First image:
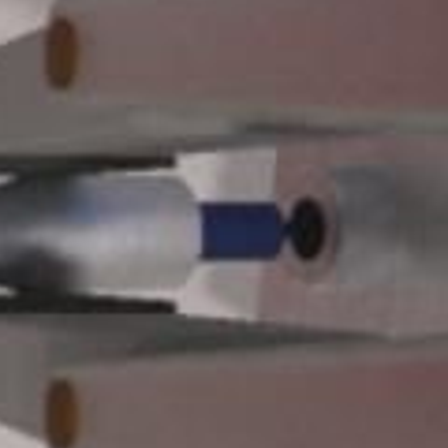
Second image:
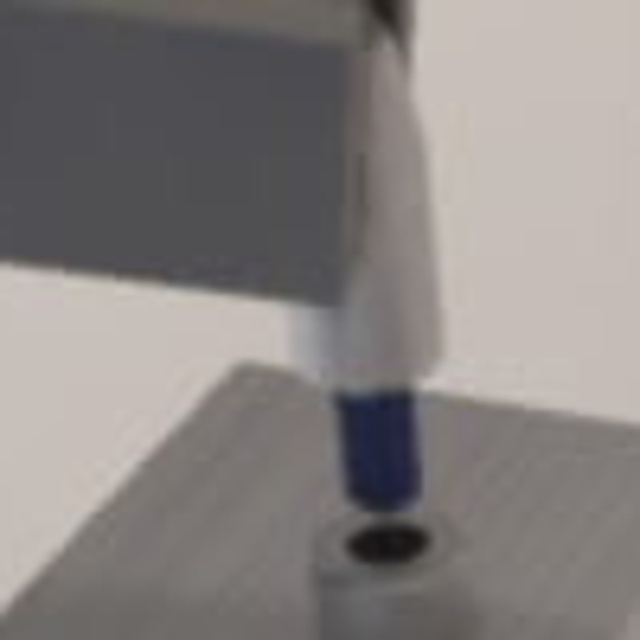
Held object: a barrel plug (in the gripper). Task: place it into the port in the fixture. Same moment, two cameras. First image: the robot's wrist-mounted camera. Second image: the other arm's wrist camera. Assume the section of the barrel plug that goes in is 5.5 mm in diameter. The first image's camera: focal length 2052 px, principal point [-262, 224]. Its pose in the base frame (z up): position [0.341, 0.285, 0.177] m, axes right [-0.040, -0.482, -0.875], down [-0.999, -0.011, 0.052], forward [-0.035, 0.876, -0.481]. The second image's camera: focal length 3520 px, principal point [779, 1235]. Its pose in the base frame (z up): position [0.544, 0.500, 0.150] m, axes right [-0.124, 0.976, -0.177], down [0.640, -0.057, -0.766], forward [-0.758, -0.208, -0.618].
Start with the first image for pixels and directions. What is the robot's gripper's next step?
It's lined up and straight, so slide it straight in.
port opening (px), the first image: [307, 229]
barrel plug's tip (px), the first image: [275, 230]
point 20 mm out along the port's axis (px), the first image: [116, 232]
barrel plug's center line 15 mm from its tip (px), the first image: [131, 233]
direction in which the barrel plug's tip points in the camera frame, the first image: [0.94, -0.01, 0.33]
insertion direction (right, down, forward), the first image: [0.94, -0.01, 0.33]
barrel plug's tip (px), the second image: [384, 500]
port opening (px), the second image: [388, 543]
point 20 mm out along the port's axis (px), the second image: [359, 277]
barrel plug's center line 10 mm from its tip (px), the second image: [370, 368]
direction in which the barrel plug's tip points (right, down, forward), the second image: [0.02, 0.74, 0.67]
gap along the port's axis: 3.4 mm
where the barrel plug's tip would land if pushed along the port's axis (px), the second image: [389, 543]
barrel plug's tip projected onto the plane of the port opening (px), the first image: [306, 230]
